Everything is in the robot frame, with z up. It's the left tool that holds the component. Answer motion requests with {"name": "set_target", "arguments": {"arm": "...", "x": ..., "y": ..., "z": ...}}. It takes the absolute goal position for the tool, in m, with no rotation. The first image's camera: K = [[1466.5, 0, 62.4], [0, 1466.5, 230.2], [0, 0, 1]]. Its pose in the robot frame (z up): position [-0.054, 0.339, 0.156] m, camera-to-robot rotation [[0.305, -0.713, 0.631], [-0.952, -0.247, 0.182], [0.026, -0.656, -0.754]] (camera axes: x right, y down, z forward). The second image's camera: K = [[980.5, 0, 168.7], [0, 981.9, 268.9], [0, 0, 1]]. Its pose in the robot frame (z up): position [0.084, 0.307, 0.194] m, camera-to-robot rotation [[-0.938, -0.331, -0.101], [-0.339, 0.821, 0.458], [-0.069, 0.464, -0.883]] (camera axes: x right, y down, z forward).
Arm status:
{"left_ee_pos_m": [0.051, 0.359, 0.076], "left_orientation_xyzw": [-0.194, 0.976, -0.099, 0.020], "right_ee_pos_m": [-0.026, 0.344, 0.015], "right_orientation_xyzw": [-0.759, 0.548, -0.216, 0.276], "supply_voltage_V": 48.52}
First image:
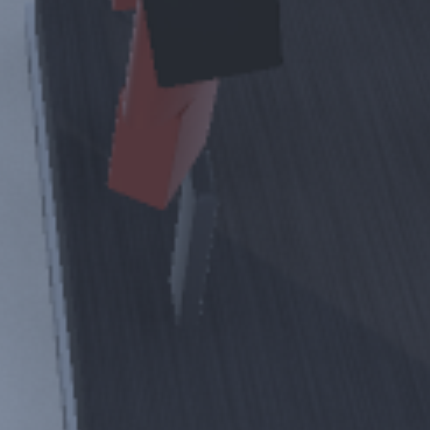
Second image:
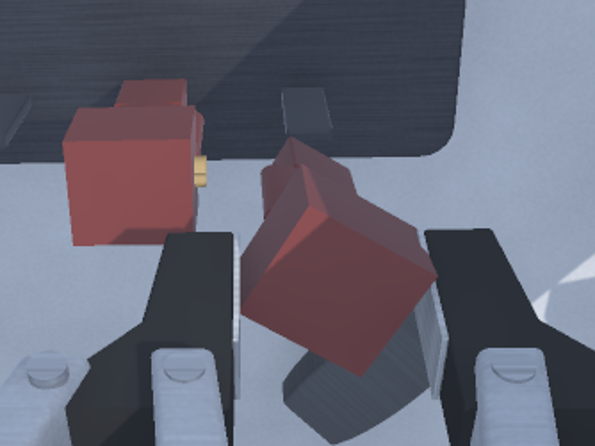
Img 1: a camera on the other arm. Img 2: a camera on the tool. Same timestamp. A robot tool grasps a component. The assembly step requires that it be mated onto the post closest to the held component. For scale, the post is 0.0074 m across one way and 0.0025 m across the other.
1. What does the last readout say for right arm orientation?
[-0.759, 0.548, -0.216, 0.276]
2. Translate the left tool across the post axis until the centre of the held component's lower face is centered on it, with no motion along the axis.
{"name": "set_target", "arguments": {"arm": "left", "x": 0.053, "y": 0.354, "z": 0.076}}
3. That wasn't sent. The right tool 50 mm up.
{"name": "set_target", "arguments": {"arm": "right", "x": -0.026, "y": 0.344, "z": 0.065}}
